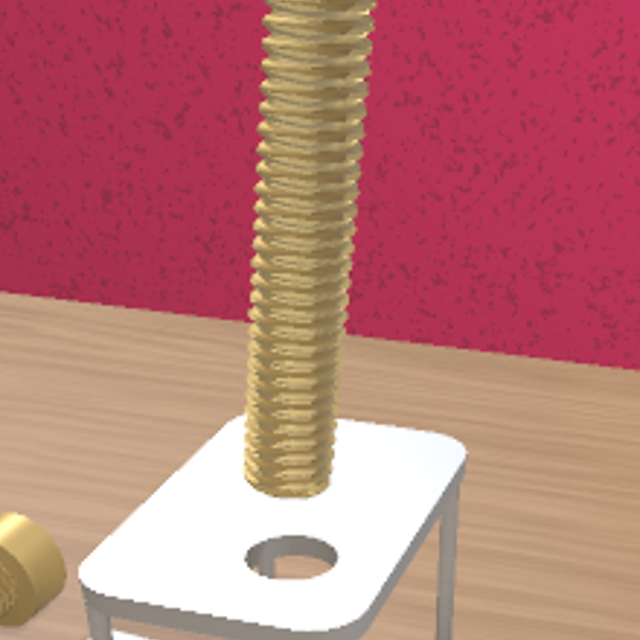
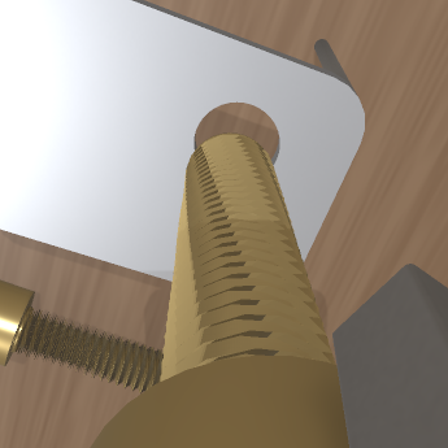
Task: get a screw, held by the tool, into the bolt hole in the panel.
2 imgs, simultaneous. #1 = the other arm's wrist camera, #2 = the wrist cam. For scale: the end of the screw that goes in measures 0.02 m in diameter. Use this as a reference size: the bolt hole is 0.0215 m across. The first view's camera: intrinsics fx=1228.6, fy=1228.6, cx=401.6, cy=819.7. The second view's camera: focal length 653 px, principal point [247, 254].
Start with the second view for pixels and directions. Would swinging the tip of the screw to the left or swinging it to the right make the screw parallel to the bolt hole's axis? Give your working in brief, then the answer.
Tip at [229, 174]
50 mm back along its center line: [238, 265]
If it were straight, that would be at [225, 296]
The difference has a component of 12.2 px to the right
At about 6.38 px/mm, that's 12.2 / 6.38 = 1.9 mm
Its tail end leans asin(1.9 / 50) = 2° that way, so its tip points to the left
So: right

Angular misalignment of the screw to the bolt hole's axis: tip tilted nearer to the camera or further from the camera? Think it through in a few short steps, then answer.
Tip at [229, 174]
50 mm back along its center line: [238, 265]
If it were straight, that would be at [225, 296]
The difference has a component of 29.8 px nearer to the camera
At about 5.42 px/mm, that's 29.8 / 5.42 = 5.5 mm
Its tail end leans asin(5.5 / 50) = 6° that way, so its tip points further from the camera
So: further
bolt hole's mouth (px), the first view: [291, 557]
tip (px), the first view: [287, 478]
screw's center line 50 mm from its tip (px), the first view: [303, 242]
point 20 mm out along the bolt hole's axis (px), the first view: [288, 475]
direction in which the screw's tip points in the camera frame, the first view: [-0.13, 0.73, 0.67]
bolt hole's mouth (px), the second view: [237, 144]
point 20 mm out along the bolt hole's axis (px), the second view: [236, 175]
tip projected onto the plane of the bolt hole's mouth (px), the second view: [231, 145]
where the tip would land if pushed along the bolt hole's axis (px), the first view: [290, 554]
